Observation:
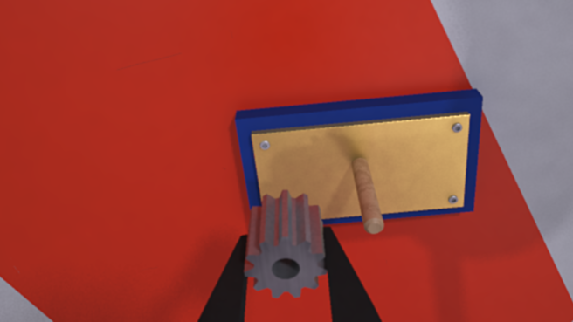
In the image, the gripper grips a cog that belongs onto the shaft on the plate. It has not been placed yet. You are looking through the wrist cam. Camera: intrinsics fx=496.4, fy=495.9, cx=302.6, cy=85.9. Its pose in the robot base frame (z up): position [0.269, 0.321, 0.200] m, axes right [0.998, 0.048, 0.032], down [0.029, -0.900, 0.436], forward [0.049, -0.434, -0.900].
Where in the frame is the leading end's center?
[285, 219]

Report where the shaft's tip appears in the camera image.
[374, 228]

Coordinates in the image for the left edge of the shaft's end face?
[367, 229]

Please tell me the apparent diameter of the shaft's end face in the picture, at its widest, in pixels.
13 px

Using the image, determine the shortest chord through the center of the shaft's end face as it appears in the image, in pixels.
10 px

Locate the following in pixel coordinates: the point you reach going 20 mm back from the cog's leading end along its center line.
[285, 263]

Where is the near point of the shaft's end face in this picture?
[374, 223]

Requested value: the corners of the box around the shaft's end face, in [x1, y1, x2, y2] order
[367, 223, 381, 233]

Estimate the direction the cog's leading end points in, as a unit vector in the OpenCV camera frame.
[-0.03, -0.44, 0.90]

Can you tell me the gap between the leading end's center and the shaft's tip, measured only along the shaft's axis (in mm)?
11.0 mm

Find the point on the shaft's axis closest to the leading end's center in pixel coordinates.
[379, 249]

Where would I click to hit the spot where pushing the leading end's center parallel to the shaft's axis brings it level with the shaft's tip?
[285, 199]

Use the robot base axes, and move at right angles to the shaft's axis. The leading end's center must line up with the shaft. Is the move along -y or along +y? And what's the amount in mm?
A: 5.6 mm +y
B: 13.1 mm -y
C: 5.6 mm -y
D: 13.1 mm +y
B

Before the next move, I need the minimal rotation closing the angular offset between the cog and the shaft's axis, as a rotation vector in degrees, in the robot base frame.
[0, 0, 0]

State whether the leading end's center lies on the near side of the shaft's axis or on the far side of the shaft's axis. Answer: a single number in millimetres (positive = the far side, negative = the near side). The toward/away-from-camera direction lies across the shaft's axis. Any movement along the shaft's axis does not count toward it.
-18.7

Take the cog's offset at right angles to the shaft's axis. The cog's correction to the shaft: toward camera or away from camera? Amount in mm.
Away from camera, 18.7 mm.

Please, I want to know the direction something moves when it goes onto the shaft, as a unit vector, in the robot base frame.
[0.00, 0.00, -1.00]
